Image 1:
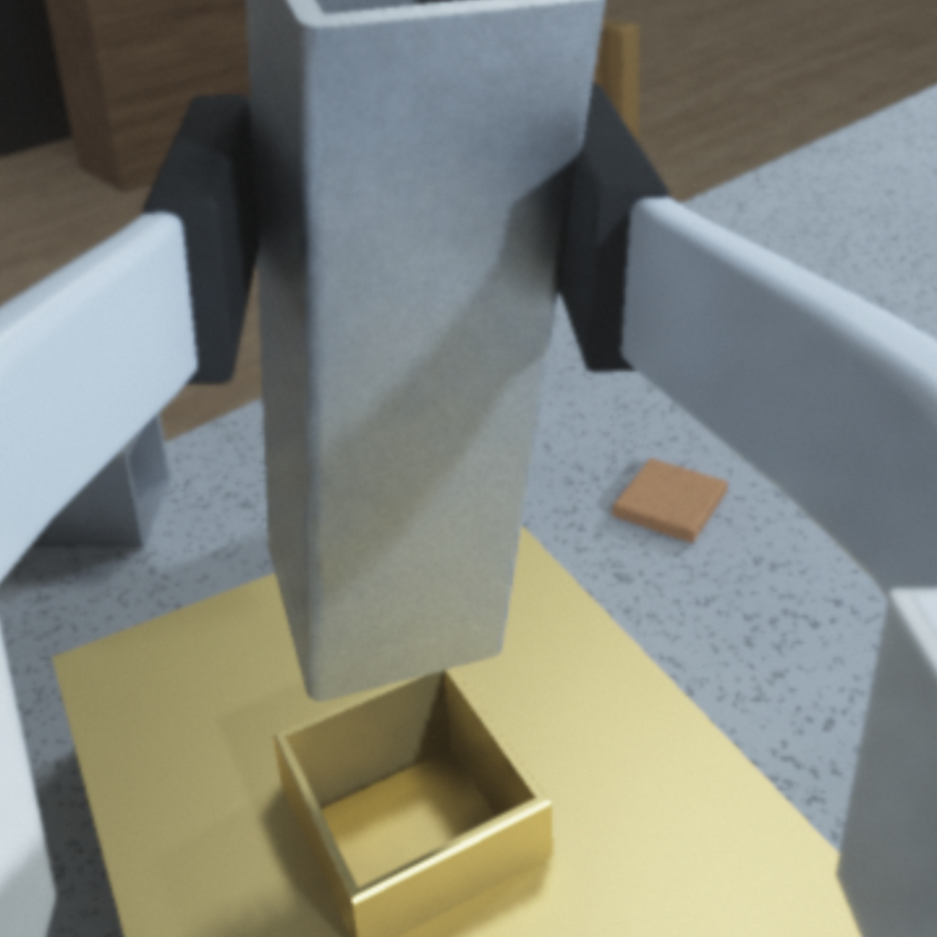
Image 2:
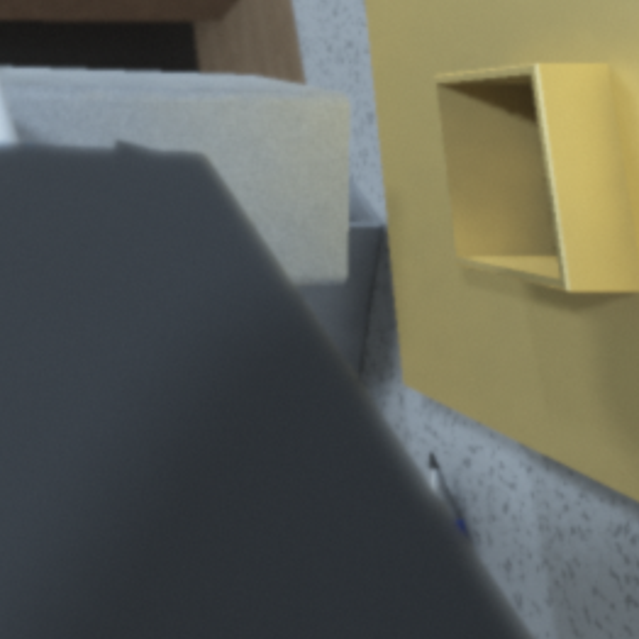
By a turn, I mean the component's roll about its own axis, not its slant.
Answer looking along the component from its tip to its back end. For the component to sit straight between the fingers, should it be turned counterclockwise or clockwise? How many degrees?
counterclockwise, 16 degrees

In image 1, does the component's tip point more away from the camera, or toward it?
away
